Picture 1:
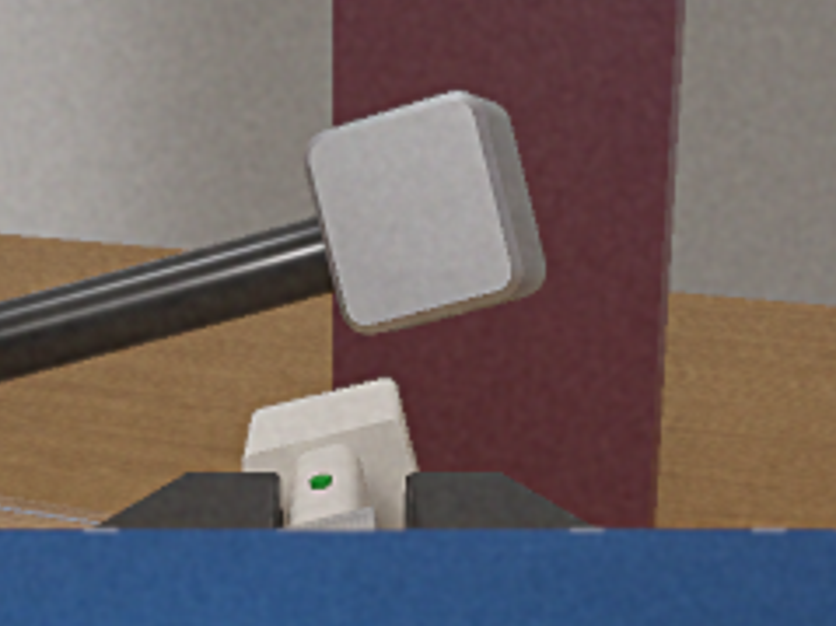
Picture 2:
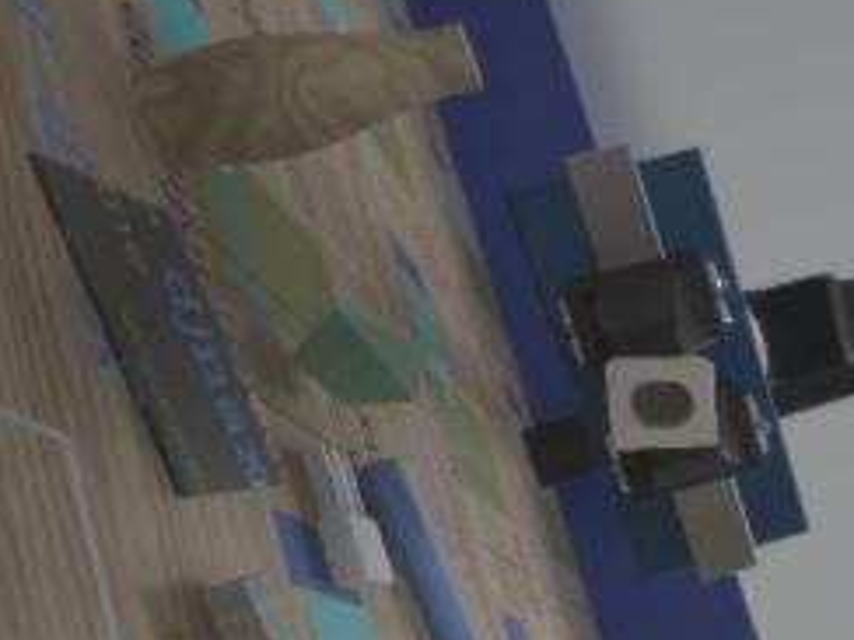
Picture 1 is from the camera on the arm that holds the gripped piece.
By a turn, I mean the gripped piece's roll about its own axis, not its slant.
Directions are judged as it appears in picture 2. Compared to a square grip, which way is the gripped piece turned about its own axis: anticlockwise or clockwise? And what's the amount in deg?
14° clockwise
